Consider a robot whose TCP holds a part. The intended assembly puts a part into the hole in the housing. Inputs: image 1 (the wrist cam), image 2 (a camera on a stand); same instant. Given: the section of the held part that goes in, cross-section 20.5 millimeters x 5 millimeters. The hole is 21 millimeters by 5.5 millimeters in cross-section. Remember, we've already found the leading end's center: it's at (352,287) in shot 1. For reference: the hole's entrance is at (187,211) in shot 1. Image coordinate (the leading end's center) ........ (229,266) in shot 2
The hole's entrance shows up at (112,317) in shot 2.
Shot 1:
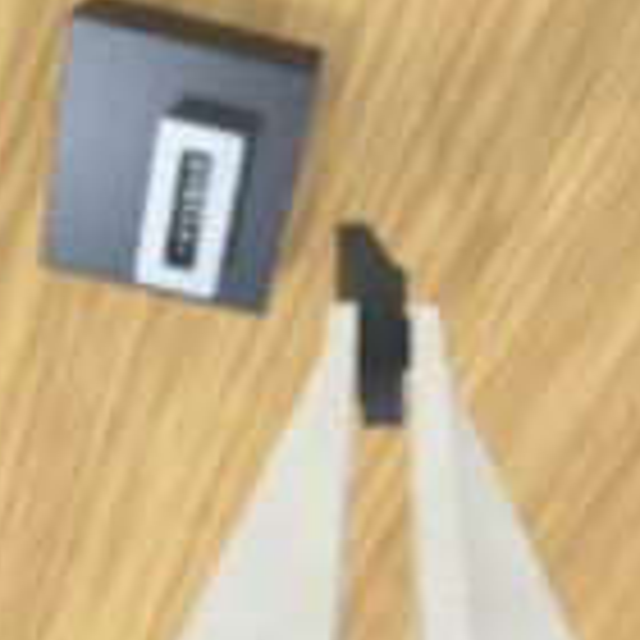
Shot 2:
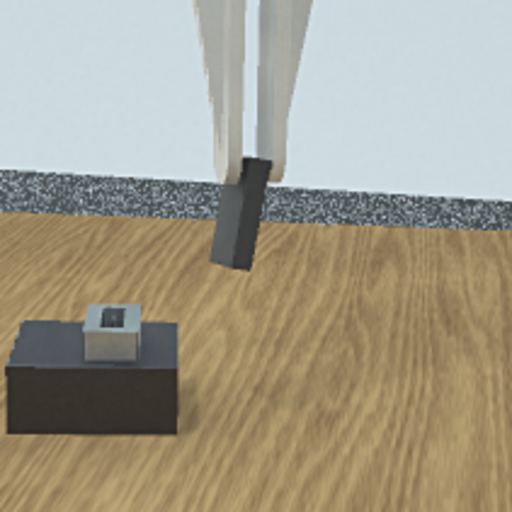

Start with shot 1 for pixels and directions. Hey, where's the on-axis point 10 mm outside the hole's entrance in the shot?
(176,237)

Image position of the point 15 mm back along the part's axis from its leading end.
(369,322)

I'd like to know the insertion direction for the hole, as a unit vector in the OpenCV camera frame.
[0.02, -0.47, 0.88]

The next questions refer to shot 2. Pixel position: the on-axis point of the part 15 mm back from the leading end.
(240,203)

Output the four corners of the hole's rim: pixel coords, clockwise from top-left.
(103,307), (125,307), (123,328), (99,327)

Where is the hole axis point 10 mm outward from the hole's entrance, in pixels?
(112,276)

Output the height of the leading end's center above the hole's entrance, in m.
0.013

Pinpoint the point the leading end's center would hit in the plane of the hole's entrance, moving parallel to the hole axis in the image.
(228,319)

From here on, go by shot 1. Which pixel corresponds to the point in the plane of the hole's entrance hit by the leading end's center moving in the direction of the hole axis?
(355,252)

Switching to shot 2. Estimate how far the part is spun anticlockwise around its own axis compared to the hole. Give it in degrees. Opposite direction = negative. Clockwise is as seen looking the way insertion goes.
13.2

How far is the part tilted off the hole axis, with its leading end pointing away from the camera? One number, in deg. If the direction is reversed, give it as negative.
-9.4

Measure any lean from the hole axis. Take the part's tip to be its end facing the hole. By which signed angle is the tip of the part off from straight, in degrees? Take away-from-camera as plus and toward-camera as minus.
-9.4°

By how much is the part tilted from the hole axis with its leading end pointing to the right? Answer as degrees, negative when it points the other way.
-9.4

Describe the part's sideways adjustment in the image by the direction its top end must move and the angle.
Left, 9.4°

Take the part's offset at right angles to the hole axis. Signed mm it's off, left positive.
-27 mm
